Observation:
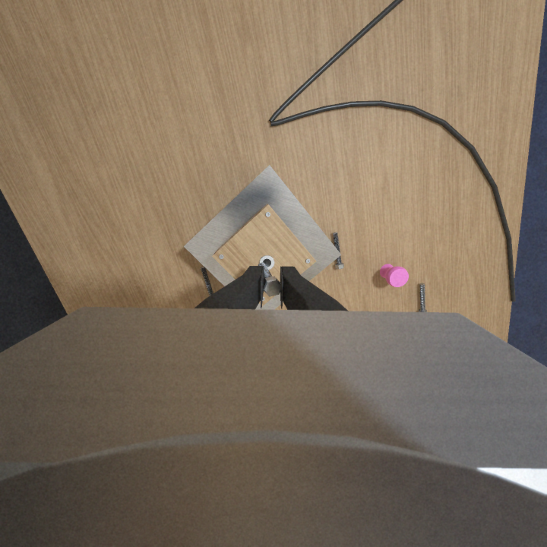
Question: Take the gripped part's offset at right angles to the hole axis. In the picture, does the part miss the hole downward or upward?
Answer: It misses upward in the picture.
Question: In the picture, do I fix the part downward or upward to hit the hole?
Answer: Fix it downward in the picture.
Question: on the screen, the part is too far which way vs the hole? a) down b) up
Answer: b
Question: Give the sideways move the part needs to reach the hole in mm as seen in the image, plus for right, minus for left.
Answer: +4.7 mm
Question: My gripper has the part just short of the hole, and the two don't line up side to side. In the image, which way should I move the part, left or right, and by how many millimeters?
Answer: Right, 4.7 mm
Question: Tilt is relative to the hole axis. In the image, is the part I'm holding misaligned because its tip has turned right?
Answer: No
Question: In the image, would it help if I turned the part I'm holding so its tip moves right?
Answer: Yes
